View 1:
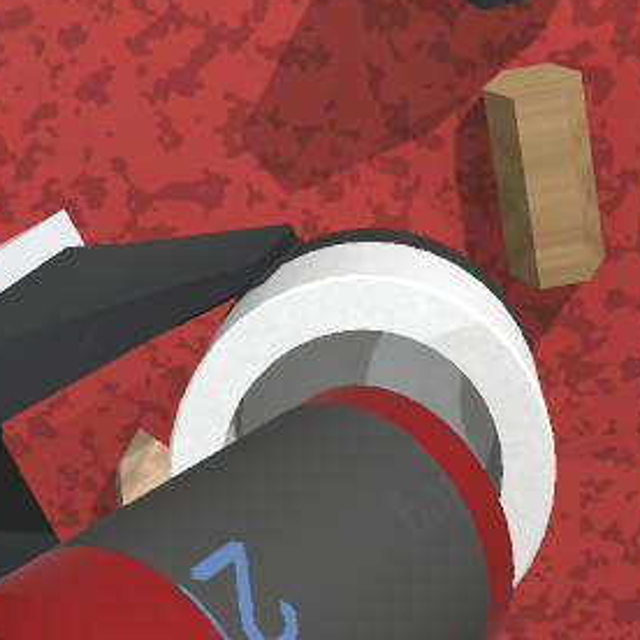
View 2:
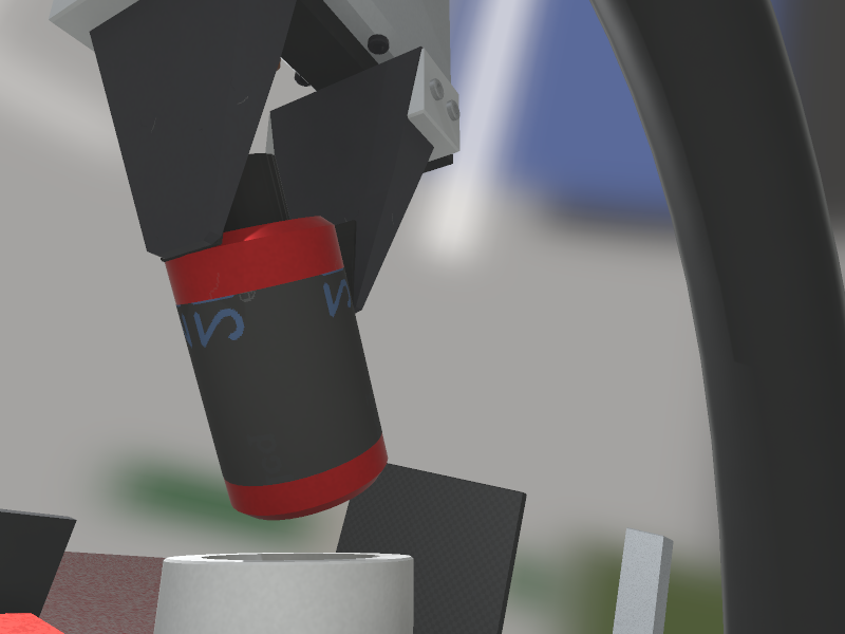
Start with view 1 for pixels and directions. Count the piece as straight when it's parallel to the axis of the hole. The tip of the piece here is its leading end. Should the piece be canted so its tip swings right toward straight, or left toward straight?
Left
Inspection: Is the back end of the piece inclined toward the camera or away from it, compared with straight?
The back end is inclined 6° away from the camera.
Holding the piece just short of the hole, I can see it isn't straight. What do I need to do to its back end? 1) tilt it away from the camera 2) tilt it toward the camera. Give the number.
2
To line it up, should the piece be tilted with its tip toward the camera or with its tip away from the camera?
Tilt it 6° with its tip away from the camera.
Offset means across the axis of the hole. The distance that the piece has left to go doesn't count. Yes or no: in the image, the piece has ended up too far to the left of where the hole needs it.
No
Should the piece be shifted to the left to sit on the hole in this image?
Yes
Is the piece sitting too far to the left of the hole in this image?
No
